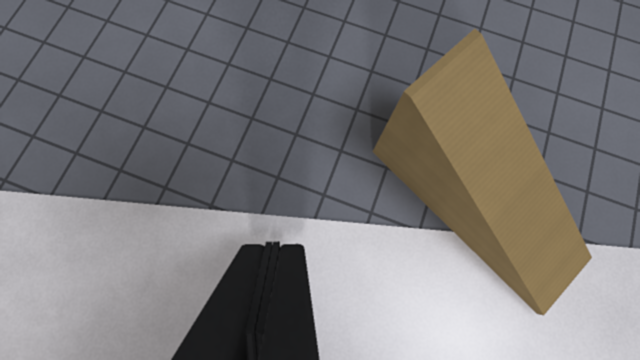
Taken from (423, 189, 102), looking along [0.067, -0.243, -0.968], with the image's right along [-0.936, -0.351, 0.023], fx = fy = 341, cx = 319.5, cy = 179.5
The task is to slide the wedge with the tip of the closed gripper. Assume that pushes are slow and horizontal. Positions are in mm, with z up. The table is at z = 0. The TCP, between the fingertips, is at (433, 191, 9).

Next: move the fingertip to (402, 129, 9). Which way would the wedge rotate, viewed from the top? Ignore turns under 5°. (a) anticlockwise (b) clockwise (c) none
b

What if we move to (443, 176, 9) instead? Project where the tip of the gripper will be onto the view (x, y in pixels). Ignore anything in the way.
(259, 198)

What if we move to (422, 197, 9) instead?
(302, 299)

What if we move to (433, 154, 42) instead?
(327, 78)
